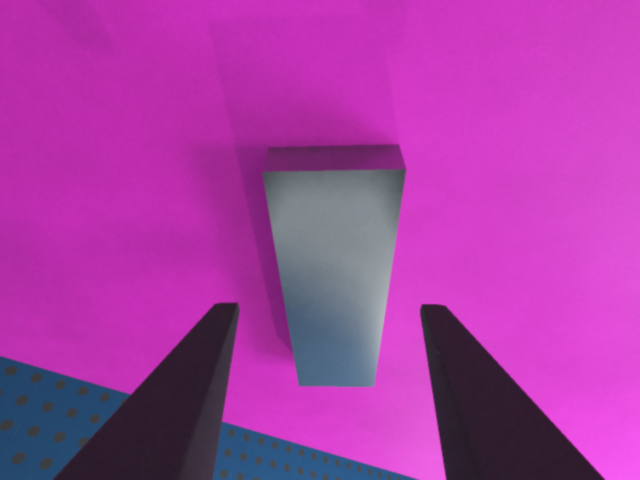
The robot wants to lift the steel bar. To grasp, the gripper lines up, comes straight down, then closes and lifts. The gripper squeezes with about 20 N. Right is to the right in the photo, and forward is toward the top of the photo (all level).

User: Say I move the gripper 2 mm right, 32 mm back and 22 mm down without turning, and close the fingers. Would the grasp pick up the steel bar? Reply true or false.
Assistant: true

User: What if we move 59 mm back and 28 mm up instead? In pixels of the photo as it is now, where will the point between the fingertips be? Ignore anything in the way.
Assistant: (326, 469)
